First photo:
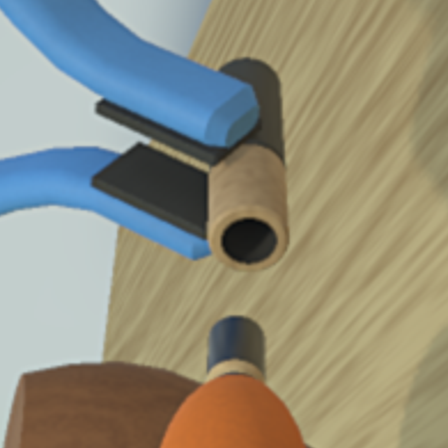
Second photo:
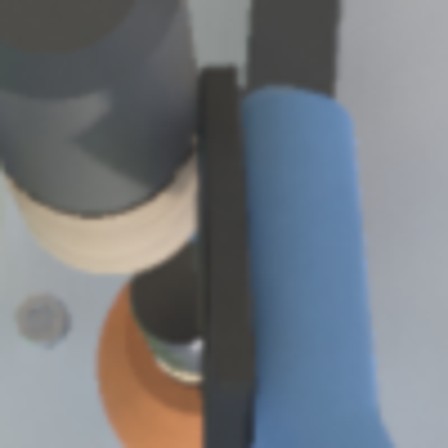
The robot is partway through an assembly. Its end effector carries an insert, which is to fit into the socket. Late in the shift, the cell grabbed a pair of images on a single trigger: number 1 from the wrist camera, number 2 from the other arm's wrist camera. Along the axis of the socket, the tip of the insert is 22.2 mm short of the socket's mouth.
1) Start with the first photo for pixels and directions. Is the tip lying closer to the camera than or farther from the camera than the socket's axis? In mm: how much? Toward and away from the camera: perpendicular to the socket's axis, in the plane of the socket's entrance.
2.7 mm closer
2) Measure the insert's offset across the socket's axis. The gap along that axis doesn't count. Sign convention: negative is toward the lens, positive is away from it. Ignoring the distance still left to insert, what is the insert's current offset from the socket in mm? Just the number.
-2.7
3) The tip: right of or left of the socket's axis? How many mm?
1.5 mm left
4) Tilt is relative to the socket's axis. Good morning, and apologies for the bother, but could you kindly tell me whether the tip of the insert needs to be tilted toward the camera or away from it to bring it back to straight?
Toward
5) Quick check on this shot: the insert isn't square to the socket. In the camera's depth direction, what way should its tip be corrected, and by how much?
Toward the camera, 3.0°
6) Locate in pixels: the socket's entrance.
(248, 241)
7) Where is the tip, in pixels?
(236, 337)
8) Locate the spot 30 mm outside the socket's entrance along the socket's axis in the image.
(251, 403)
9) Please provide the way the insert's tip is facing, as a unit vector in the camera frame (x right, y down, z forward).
[0.02, -0.57, 0.82]
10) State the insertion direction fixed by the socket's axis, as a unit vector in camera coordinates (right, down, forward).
[0.00, -0.61, 0.79]
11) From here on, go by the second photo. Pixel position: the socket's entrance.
(112, 176)
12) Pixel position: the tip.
(182, 292)
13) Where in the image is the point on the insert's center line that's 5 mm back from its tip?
(190, 310)
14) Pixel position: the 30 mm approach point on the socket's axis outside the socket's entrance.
(143, 284)
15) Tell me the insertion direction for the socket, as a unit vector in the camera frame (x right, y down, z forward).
[-0.06, -0.37, -0.93]
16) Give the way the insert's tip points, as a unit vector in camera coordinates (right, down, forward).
[-0.11, -0.39, -0.91]
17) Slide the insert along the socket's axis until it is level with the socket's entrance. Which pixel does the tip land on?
(164, 213)
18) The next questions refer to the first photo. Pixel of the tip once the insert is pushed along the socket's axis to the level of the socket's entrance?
(235, 222)
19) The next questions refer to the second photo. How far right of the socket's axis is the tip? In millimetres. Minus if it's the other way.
2.5
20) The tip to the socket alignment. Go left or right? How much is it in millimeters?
2.5 mm left
